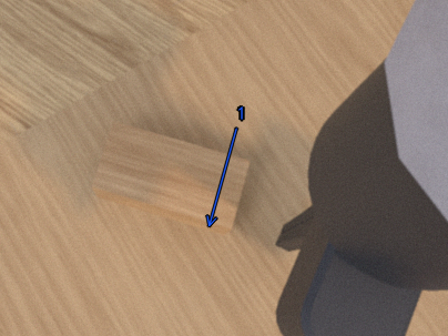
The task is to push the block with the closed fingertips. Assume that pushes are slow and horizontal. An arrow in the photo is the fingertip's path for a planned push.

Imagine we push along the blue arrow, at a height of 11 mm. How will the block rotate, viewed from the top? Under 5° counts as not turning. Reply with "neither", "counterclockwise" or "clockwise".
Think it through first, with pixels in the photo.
The push goes from (236, 128) to (209, 225).
In the photo, it goes mostly down.
The center of mass is at (170, 179).
The push's line passes right of the center of mass.
Pushing down, right of the center of mass, turns it clockwise.
Answer: clockwise
